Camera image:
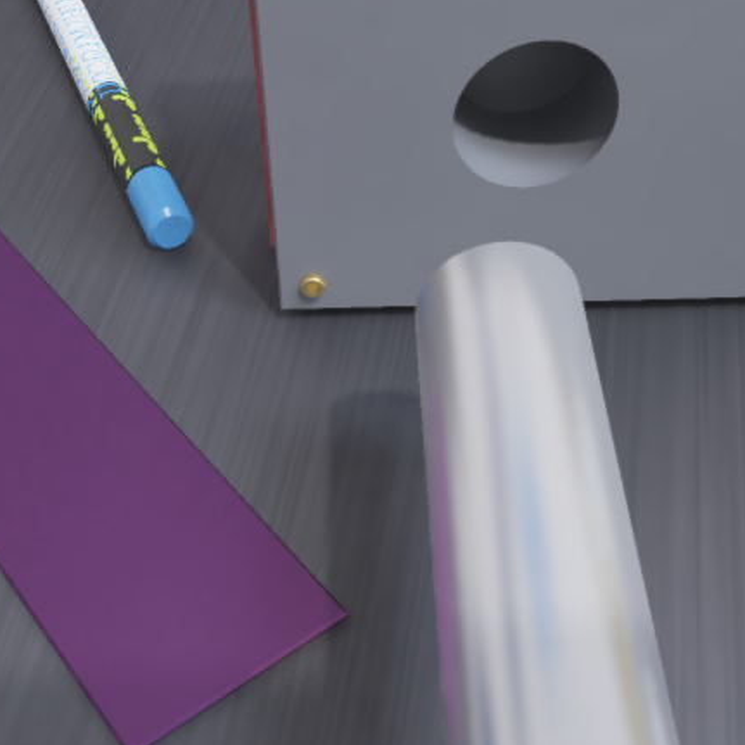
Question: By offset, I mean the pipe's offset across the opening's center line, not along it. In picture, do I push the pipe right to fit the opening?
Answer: Yes

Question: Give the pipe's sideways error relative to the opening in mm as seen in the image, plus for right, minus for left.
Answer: -7.4 mm

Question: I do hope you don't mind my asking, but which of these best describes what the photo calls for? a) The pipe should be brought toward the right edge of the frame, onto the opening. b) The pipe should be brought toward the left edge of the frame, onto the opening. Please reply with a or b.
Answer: a

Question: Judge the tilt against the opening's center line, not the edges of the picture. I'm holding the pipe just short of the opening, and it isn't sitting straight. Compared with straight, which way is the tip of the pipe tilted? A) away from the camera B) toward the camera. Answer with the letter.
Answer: A

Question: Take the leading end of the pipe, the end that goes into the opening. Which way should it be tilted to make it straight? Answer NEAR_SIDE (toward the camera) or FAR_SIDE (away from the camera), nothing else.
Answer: NEAR_SIDE

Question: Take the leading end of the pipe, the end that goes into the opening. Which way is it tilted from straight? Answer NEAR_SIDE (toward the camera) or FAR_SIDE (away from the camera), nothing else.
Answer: FAR_SIDE
